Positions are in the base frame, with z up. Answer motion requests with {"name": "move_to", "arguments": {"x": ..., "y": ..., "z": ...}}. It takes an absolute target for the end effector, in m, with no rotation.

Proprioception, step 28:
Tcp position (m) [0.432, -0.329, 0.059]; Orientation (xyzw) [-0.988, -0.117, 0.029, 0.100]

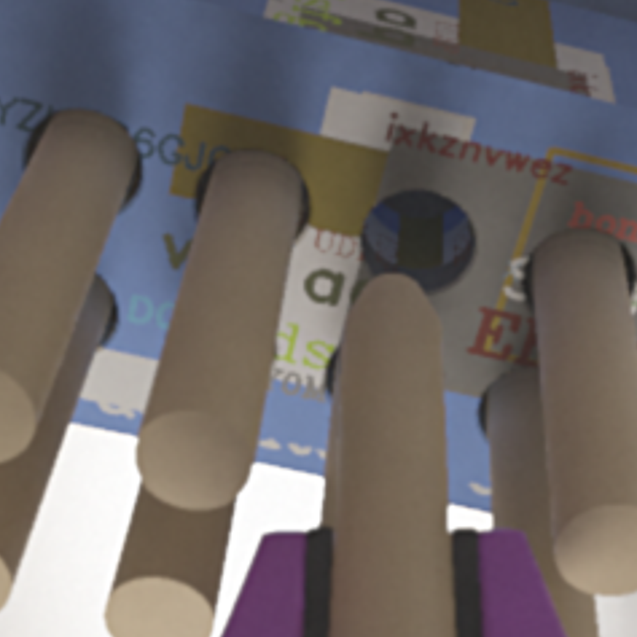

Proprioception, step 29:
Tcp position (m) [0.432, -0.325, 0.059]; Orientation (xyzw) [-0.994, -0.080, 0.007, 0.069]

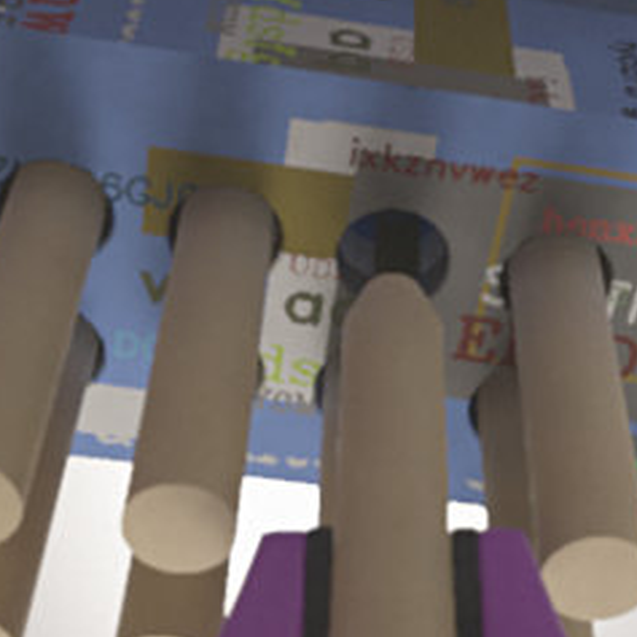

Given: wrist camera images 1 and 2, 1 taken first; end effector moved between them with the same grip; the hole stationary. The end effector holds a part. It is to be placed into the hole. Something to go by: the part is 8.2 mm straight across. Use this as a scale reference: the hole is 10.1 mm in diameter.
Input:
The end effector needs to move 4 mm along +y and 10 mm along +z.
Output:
{"name": "move_to", "arguments": {"x": 0.432, "y": -0.321, "z": 0.069}}

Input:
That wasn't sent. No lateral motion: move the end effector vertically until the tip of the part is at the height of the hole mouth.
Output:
{"name": "move_to", "arguments": {"x": 0.432, "y": -0.325, "z": 0.052}}

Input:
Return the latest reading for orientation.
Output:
[-0.994, -0.080, 0.007, 0.069]
